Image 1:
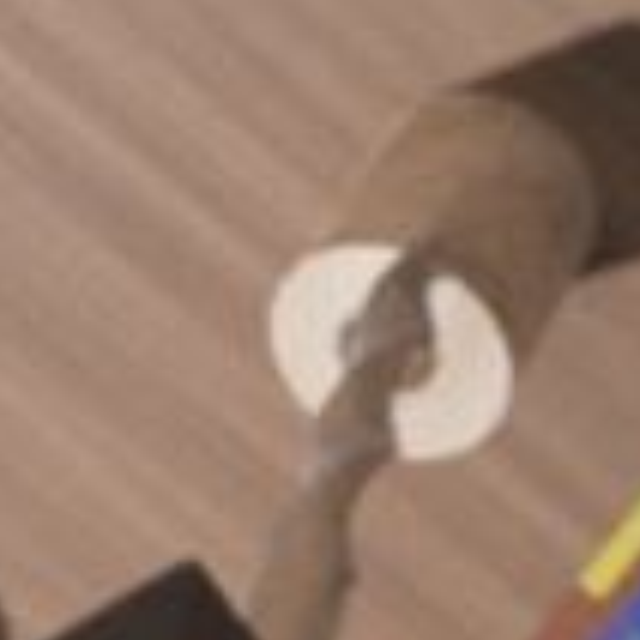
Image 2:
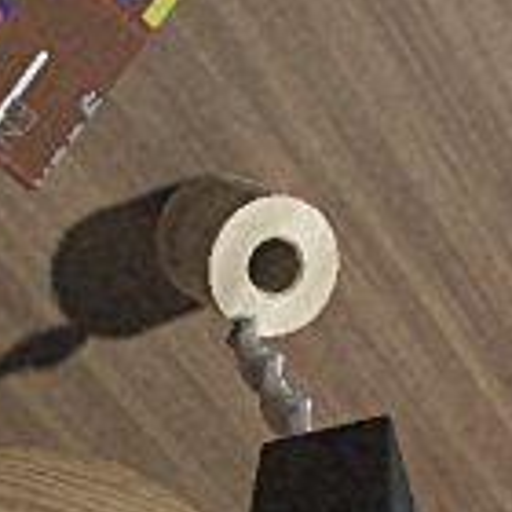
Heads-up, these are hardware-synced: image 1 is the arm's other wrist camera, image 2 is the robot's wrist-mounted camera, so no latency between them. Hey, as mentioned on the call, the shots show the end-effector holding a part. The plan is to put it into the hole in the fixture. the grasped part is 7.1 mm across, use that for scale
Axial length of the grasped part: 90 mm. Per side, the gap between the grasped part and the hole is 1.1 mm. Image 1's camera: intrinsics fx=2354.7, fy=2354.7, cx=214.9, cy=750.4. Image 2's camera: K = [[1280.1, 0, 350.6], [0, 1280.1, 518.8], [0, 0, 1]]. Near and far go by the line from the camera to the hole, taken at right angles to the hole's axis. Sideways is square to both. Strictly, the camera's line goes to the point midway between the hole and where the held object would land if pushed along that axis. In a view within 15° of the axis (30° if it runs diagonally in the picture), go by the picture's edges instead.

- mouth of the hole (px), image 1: (388, 355)
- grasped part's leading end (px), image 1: (420, 264)
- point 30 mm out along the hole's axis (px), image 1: (261, 567)
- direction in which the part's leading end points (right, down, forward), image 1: [0.23, -0.62, 0.75]
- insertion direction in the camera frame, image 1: [0.39, -0.68, 0.62]
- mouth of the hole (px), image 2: (275, 267)
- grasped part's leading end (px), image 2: (242, 330)
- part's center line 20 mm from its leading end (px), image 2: (267, 375)
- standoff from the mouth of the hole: 0.9 mm
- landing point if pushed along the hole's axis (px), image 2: (240, 329)
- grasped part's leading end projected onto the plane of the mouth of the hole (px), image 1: (424, 258)
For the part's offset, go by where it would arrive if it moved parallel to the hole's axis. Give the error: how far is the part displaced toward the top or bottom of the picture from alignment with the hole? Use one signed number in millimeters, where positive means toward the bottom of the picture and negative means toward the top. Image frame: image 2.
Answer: +11.5 mm
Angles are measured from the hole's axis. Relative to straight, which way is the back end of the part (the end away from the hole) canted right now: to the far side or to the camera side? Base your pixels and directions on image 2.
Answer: Camera side
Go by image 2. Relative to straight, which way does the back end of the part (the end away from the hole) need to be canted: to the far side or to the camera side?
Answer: Far side
